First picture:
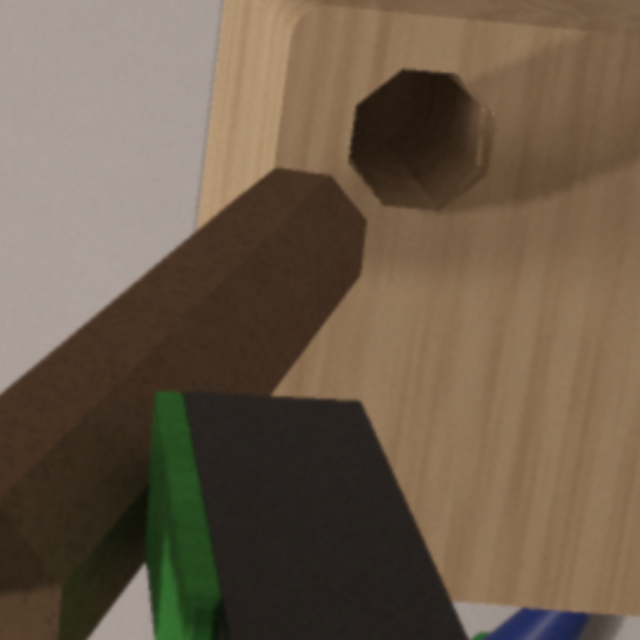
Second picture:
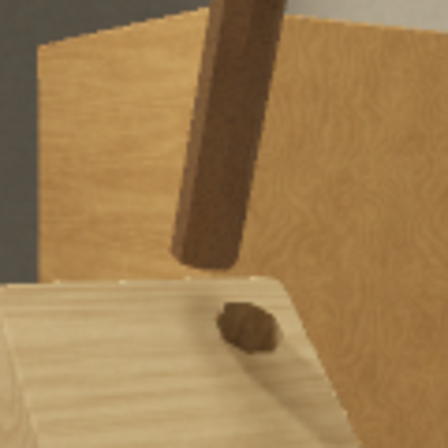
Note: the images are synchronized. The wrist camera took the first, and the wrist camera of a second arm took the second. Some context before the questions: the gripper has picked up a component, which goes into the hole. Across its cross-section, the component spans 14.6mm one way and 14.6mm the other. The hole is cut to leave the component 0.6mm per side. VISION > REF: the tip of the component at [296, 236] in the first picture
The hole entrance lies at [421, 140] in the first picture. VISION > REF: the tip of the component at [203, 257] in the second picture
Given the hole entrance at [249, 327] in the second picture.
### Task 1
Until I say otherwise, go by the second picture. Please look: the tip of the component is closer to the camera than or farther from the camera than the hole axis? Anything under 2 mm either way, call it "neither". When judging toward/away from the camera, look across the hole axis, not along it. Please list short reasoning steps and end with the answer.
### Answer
The second picture: tip at [203, 257], hole at [249, 327]
The first picture: tip at [296, 236], hole at [421, 140]
Let g be the gap along the axis, d the offset away from the second picture's camera, and s the offset to the right in the second picture
s ≈ -16.2 mm
In the second picture it looks 10.2 mm out along the axis: 0.73 g + 0.68 d + 0.03 s = 10.2
In the first picture it looks -0.8 mm out along the axis: 0.31 g - 0.94 d - 0.11 s = -0.8
Solving: g = 9.2 mm, d = 5.8 mm
Answer: Farther
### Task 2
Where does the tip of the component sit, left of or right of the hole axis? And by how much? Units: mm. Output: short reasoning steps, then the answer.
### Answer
Tip at [203, 257], hole at [249, 327]
Gap along the axis ≈ 9.2 mm
Pushed straight in, it lands at [192, 285]
Its miss has a component of 69.3 px left
Scale that way ≈ 4.28 px/mm
Offset = 69.3 / 4.28 = 16.2 mm
Answer: Left, 16.2 mm
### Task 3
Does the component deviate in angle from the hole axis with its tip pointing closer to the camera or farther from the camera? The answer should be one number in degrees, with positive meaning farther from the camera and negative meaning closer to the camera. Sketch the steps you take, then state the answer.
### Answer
If it were straight, the component would be seen about 49° from end-on
It's seen about 67° from end-on
Its back end leans 67 - 49 = 18° farther from the camera, so its tip points closer to the camera
Answer: -18
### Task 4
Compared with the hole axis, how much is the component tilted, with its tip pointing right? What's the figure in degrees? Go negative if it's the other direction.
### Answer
+12
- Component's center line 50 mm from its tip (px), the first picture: [155, 384]
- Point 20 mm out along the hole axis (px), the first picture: [463, 187]
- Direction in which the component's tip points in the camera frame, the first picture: [0.33, -0.18, 0.93]
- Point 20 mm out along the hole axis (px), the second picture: [277, 268]
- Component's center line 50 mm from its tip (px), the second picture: [240, 46]
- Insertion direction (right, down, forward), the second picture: [-0.39, 0.68, 0.63]
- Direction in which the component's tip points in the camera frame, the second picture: [-0.22, 0.90, 0.39]
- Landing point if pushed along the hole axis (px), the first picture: [285, 213]
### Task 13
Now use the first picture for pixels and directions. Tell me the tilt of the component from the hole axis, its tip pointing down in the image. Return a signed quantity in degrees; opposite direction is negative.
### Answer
+2
